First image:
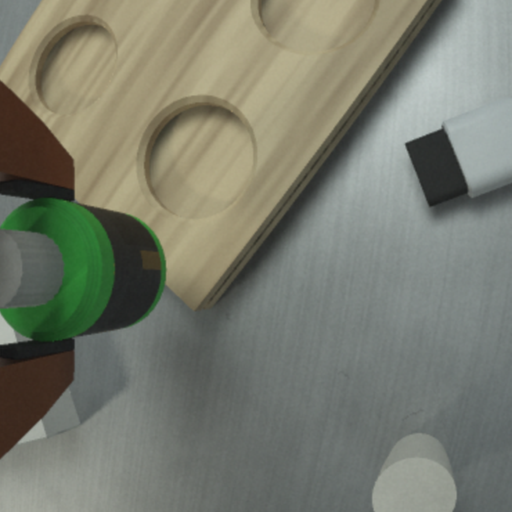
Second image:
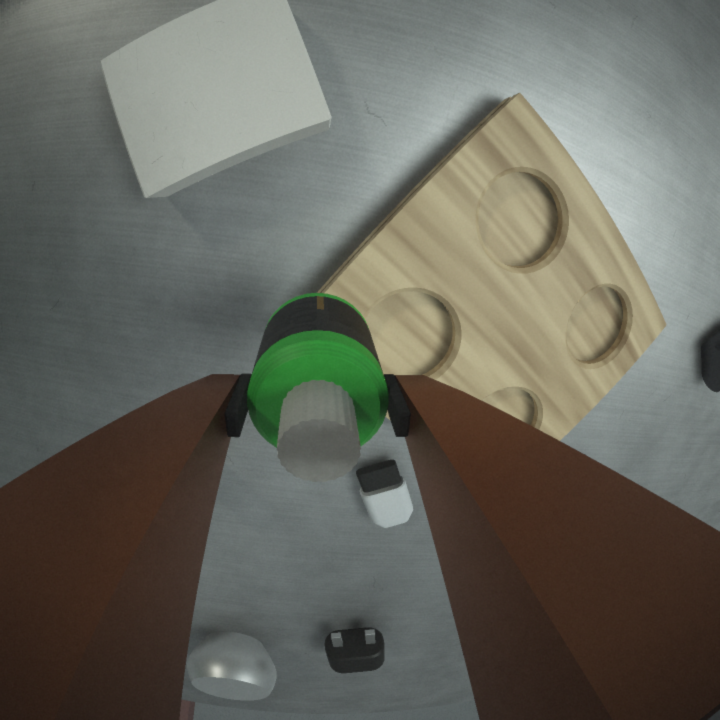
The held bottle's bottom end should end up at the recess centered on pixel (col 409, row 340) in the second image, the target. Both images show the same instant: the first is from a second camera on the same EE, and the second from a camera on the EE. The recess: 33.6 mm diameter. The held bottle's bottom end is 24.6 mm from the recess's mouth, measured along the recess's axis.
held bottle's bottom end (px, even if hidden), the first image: (117, 270)
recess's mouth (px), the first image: (193, 158)
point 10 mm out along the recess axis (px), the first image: (177, 151)
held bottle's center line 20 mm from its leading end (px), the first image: (70, 269)
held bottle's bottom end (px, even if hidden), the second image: (317, 341)
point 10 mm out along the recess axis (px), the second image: (416, 352)
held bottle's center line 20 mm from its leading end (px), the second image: (317, 379)
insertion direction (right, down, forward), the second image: [-0.10, -0.41, 0.91]
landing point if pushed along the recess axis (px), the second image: (317, 313)
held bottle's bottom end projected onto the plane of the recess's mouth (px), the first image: (164, 271)

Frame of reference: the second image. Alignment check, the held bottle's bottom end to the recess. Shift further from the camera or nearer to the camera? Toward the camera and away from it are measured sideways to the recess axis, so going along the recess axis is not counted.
further

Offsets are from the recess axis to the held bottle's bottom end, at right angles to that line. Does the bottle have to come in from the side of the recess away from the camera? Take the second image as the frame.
No

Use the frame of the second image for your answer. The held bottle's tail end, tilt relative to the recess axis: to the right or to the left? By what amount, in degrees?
1° left

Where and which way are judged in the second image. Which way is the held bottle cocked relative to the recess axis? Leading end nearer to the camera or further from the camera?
nearer

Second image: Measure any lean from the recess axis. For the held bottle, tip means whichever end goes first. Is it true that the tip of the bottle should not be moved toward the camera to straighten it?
Yes
